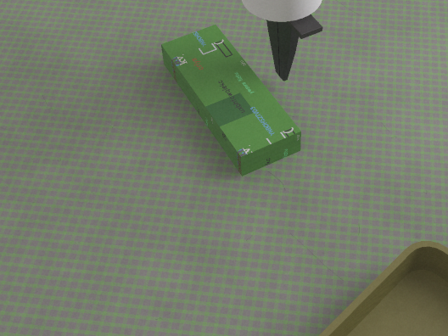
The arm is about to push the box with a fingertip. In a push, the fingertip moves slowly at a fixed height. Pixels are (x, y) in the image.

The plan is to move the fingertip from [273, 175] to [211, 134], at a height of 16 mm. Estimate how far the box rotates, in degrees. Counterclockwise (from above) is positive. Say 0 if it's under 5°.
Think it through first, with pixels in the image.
In the image, it goes mostly left.
The center of mass is at [228, 95].
The push's line passes below the center of mass.
Pushing left, below the center of mass, turns it clockwise.
Answer: -19
